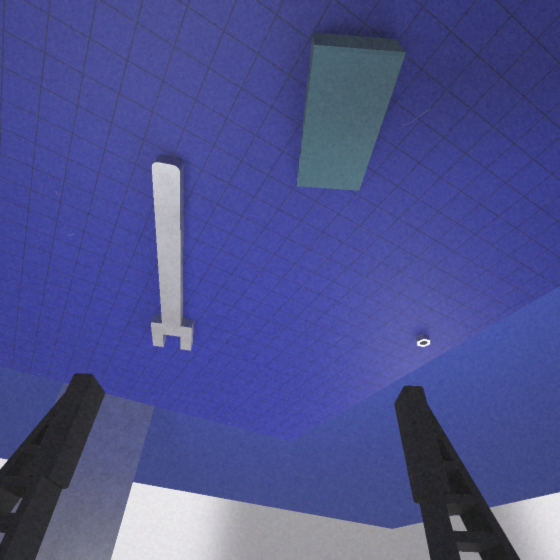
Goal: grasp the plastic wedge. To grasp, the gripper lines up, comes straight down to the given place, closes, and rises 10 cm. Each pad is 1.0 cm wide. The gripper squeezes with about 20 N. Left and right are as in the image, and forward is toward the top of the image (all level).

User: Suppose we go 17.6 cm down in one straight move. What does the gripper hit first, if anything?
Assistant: The plastic wedge
